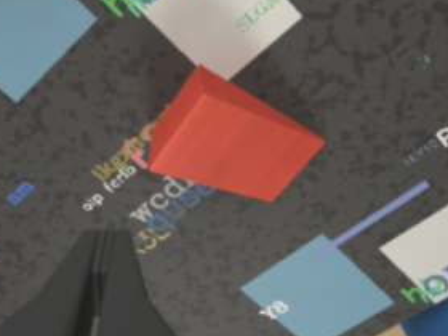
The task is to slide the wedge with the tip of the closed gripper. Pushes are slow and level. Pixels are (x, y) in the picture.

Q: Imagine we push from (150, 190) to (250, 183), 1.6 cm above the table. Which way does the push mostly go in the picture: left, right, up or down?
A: right

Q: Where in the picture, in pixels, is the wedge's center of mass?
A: (222, 136)

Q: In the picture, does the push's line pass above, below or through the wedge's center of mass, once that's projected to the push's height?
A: Below it

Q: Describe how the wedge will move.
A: It slides, and turns counterclockwise by about 25° (seen from above).
